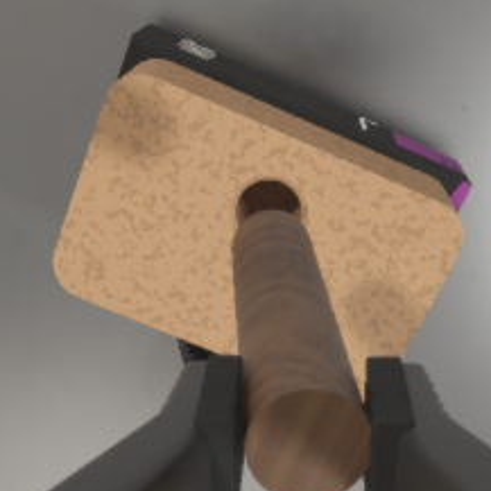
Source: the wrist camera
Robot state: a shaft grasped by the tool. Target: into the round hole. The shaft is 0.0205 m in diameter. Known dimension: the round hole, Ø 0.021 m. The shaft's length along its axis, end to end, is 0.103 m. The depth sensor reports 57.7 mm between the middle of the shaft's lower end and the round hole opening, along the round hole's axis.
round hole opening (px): (268, 214)
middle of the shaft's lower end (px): (271, 249)
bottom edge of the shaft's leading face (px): (271, 287)
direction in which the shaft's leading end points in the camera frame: [-0.05, -0.45, 0.89]
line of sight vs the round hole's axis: 15°
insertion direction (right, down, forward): [0.04, -0.45, 0.89]
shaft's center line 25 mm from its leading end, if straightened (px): (267, 282)
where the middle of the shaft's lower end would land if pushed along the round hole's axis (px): (278, 192)
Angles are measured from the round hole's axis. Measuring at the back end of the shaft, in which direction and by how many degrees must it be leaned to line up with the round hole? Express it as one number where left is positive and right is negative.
+5°
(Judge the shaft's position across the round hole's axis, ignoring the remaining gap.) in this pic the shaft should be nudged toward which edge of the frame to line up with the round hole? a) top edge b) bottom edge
b
